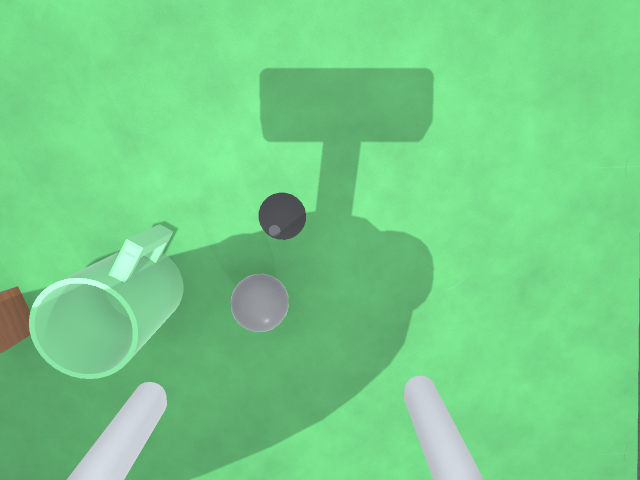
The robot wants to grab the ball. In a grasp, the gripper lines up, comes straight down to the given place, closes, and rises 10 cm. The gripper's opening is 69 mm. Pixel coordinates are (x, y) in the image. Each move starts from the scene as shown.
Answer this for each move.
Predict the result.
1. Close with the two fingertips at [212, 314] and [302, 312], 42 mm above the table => It slips out of the fingers as they lift.
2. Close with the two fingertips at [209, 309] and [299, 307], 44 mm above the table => It slips out of the fingers as they lift.
